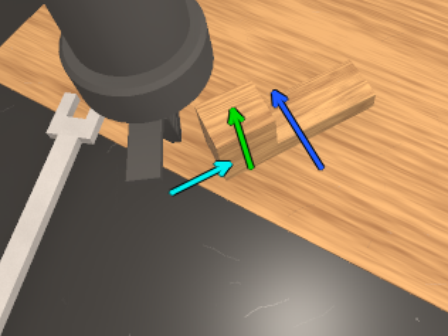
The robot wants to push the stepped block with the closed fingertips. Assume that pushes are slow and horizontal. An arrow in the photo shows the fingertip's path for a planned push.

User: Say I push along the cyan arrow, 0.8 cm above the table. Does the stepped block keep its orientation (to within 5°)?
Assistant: Yes
